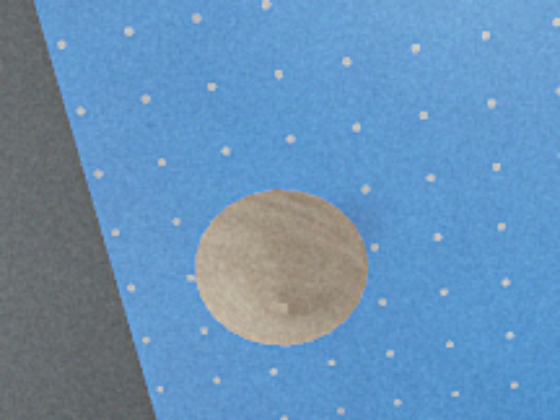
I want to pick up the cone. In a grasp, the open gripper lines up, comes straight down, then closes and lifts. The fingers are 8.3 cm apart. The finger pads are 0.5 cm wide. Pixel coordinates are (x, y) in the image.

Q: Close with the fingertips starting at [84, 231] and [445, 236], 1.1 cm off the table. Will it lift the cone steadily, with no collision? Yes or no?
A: No
